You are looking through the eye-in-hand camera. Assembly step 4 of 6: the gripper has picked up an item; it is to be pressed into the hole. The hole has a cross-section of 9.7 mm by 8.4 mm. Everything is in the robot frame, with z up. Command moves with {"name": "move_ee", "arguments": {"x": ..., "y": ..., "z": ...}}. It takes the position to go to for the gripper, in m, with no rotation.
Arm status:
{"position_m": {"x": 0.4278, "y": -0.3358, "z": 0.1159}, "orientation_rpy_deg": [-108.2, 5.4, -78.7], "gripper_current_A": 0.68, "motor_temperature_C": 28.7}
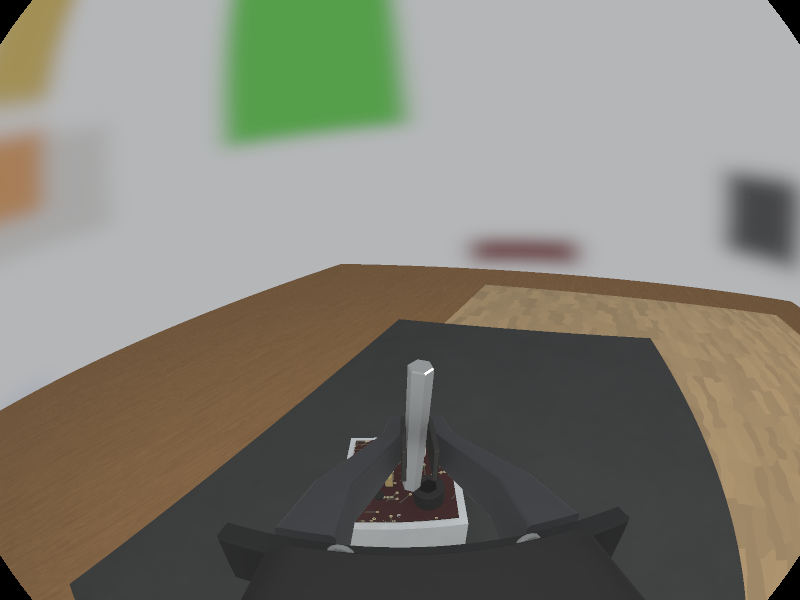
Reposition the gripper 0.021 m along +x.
{"name": "move_ee", "arguments": {"x": 0.4488, "y": -0.3358, "z": 0.1159}}

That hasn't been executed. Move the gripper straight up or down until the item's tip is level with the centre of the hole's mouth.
{"name": "move_ee", "arguments": {"x": 0.4278, "y": -0.3358, "z": 0.1149}}
